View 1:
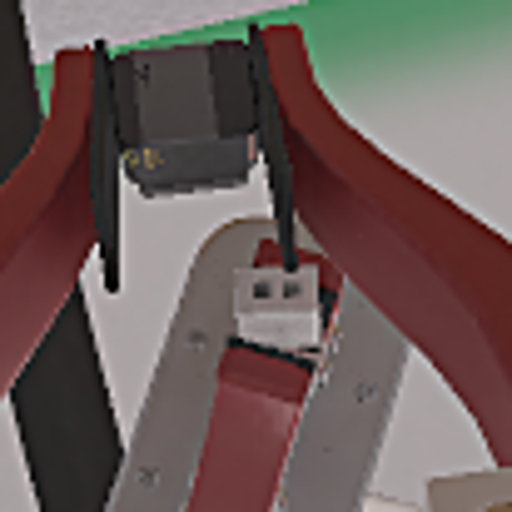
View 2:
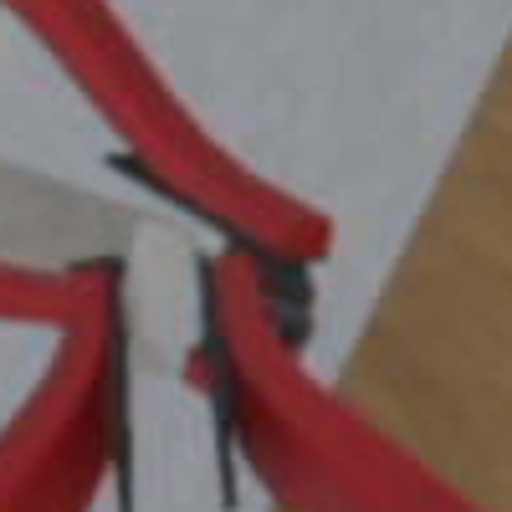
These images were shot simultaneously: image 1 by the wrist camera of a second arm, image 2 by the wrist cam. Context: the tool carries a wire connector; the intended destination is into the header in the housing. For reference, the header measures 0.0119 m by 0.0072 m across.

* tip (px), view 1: [276, 289]
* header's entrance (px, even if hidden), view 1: [190, 158]
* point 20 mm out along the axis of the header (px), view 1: [195, 203]
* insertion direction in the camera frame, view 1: [0.00, -0.47, -0.88]
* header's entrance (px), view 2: [264, 357]
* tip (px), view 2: [154, 260]
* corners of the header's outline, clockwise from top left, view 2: [257, 315], [302, 330], [272, 398], [227, 384]
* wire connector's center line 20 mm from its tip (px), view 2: [163, 319]
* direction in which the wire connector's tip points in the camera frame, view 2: [-0.11, -0.36, 0.93]
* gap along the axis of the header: 1 mm
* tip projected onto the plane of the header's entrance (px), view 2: [154, 259]
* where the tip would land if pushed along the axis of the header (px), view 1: [276, 288]
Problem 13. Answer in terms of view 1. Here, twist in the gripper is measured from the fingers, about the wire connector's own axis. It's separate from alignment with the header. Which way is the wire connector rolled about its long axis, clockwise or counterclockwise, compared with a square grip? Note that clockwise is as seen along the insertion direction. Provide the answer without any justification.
clockwise
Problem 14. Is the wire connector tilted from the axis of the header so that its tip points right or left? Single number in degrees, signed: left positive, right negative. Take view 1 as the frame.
2
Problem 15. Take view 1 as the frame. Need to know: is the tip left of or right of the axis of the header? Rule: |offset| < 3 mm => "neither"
right
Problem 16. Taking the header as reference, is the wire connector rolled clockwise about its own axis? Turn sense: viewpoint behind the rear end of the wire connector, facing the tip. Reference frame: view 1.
no
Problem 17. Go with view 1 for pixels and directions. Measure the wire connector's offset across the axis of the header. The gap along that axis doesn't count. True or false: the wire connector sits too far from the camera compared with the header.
False
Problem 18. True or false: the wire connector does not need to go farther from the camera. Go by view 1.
False
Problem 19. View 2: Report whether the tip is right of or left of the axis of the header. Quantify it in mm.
left, 13 mm
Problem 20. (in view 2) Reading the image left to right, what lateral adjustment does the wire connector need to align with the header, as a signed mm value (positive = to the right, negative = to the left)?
+13 mm
